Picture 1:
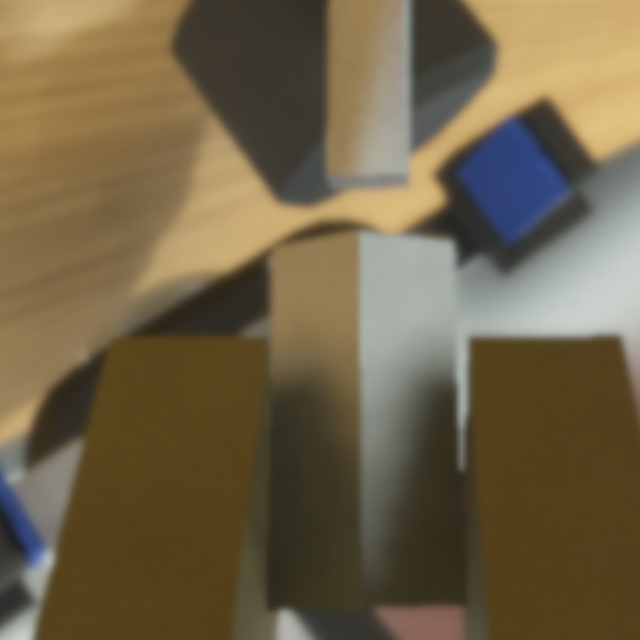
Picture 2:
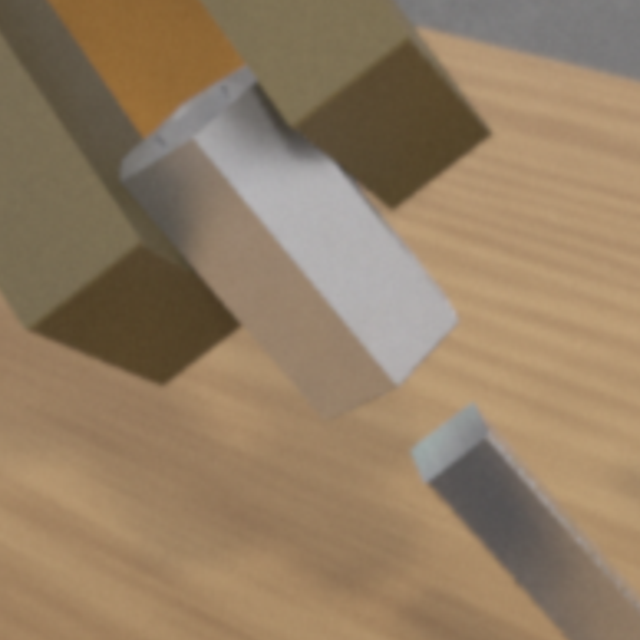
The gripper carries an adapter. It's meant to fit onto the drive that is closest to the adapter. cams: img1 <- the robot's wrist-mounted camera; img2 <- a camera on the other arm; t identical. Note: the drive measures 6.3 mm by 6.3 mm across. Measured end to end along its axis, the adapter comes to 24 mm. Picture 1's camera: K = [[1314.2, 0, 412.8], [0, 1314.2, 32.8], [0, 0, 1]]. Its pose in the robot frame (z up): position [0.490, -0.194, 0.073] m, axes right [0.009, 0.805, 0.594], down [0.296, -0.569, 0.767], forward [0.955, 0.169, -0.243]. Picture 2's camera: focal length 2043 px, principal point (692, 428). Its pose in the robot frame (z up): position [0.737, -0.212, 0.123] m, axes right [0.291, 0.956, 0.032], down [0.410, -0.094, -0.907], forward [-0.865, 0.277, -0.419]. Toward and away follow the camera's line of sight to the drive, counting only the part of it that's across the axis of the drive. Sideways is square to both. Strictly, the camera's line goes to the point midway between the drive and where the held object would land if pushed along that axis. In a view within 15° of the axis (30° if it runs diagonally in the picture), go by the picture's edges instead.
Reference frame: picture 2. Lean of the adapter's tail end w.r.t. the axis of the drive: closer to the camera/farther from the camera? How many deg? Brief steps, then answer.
Leading end at (388, 359)
20 mm back along its center line: (225, 160)
If it were straight, that would be at (223, 171)
The difference has a component of 8.0 px farther from the camera
At about 3.91 px/mm, that's 8.0 / 3.91 = 2.0 mm
Its tail end leans asin(2.0 / 20) = 6° that way, so its leading end points closer to the camera
So: 6° farther

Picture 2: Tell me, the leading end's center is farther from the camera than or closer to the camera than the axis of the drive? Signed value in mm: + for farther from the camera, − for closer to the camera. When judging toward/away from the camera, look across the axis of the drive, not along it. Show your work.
Picture 2: leading end at (388, 359), drive at (449, 442)
Picture 1: leading end at (366, 254), drive at (369, 181)
Let g be the gap along the axis, d the offset away from picture 2's camera, and s the offset to the right in picture 2
s ≈ 0.7 mm
In picture 2 it looks 8.0 mm out along the axis: 0.9 g + 0.44 d = 8.0
In picture 1 it looks 5.3 mm out along the axis: 0.98 g - 0.18 d - 0.03 s = 5.3
Solving: g = 6.4 mm, d = 5.1 mm
So: 5.1
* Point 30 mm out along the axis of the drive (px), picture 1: (367, 591)
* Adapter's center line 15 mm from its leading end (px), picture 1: (368, 466)
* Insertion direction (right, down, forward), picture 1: [-0.01, -0.96, 0.30]
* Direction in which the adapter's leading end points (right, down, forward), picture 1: [-0.03, -0.92, 0.40]
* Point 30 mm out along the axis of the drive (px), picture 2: (196, 156)
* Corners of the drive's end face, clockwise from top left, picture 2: (410, 449), (473, 401), (489, 434), (424, 484)
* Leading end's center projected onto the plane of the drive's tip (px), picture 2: (437, 414)
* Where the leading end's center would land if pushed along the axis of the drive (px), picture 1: (366, 168)
